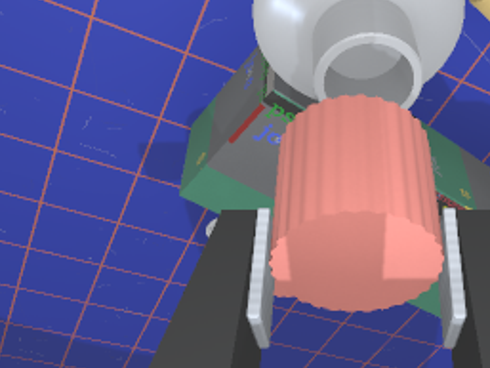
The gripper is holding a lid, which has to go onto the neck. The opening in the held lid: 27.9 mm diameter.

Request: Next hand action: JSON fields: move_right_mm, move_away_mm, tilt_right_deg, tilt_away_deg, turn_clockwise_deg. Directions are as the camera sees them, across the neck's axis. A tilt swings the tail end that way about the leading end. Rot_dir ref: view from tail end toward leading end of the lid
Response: {"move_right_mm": 5.3, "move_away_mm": -2.9, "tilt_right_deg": 3, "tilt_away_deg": -3, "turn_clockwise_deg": 0}
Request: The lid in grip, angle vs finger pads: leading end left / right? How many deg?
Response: Left, 1.1°
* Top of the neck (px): (369, 82)
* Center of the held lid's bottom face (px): (354, 152)
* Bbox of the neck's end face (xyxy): [316, 36, 421, 124]
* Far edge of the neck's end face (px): (373, 124)
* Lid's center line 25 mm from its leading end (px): (356, 245)
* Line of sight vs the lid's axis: 44.8°
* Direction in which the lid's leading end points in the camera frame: [-0.02, -0.74, 0.68]
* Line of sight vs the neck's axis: 35.3°
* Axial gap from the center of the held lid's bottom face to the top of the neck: 20.7 mm
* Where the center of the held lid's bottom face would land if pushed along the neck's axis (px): (348, 95)
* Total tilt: 4.8°
